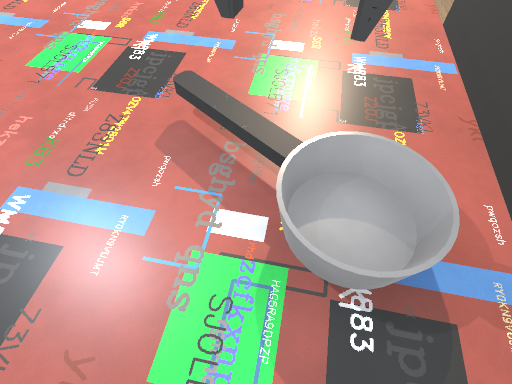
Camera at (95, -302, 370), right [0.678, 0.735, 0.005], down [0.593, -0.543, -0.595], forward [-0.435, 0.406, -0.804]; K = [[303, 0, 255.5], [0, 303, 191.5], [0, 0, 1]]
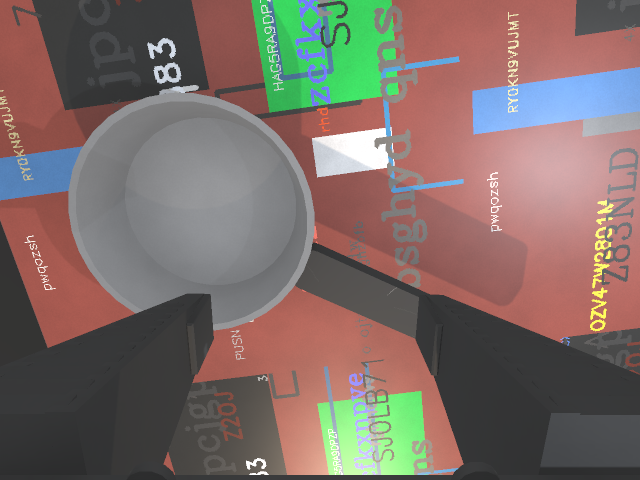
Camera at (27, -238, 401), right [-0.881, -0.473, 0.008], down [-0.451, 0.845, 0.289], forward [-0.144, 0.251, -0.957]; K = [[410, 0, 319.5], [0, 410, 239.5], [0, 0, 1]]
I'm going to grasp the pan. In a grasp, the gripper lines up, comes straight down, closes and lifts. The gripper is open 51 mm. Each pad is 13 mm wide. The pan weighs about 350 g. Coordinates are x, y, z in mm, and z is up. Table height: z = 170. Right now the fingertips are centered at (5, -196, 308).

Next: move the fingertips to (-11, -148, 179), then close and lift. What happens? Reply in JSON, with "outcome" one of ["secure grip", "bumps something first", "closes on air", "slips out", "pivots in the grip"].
{"outcome": "bumps something first"}
